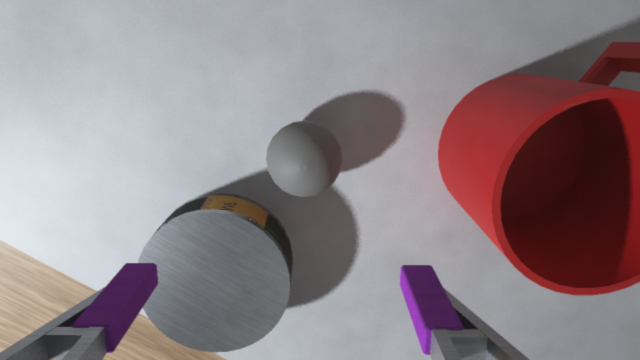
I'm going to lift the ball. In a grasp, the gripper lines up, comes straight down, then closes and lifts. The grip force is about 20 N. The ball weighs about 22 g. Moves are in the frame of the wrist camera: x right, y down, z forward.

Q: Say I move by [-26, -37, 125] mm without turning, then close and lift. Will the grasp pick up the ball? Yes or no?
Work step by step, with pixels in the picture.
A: Open fingertips: [185, 159] and [314, 161]
Their height above the table: 25 mm
Way in: a finger hits the ball at [315, 167].
Answer: No
